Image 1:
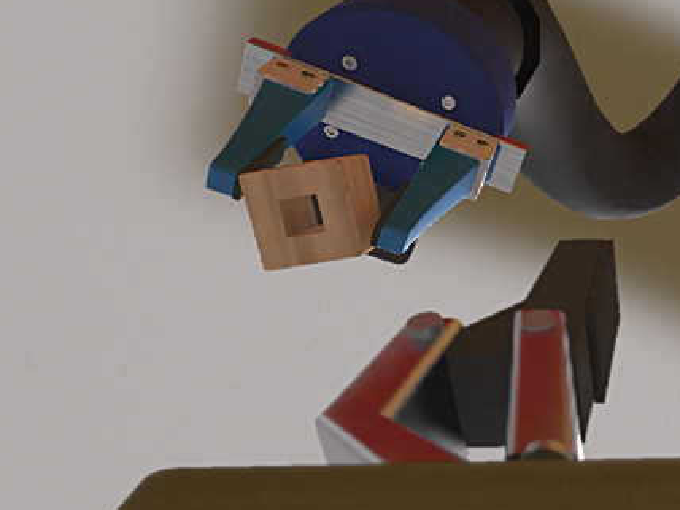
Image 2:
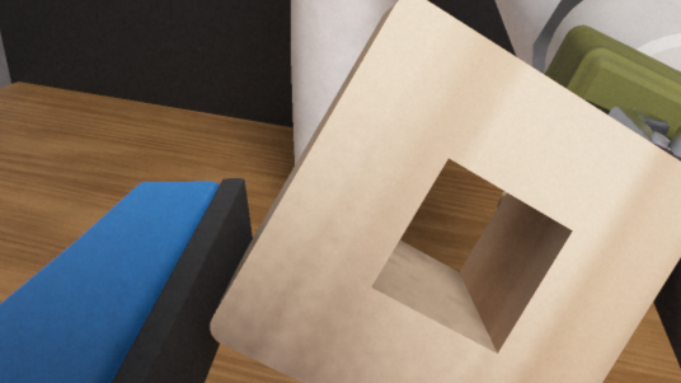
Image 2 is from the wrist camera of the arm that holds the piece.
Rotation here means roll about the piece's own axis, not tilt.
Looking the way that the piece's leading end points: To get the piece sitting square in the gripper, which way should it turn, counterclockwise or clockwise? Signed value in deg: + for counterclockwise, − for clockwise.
+31.7
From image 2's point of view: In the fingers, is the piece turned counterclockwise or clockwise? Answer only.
clockwise
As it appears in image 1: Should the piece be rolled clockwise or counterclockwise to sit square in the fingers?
clockwise
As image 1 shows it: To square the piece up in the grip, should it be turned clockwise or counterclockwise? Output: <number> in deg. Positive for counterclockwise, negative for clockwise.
-31.7
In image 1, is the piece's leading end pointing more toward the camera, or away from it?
toward
